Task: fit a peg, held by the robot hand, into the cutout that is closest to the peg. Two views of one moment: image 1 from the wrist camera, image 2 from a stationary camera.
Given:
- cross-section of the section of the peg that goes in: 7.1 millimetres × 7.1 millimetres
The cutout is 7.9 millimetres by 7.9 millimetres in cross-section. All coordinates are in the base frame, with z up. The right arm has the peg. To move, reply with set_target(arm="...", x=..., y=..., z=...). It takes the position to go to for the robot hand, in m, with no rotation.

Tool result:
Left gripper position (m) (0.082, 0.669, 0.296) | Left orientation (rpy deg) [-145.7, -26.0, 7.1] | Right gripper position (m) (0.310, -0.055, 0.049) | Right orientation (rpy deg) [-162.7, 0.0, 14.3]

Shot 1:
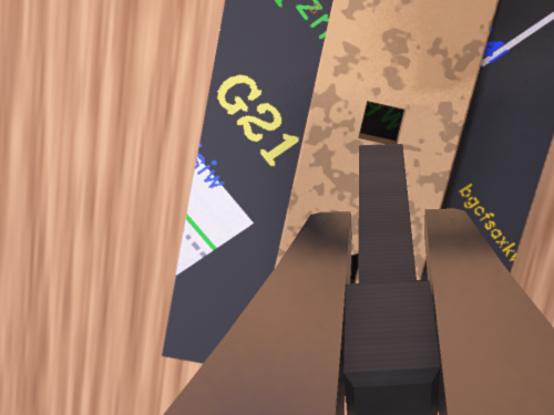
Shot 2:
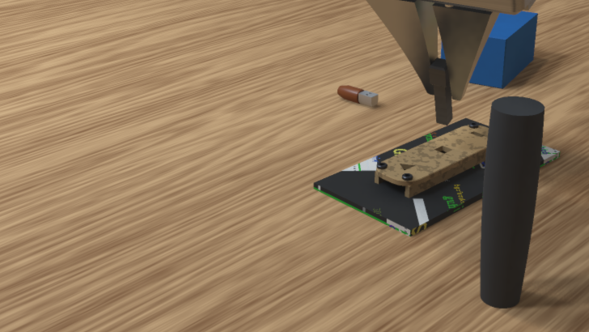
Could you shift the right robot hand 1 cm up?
set_target(arm="right", x=0.310, y=-0.055, z=0.059)
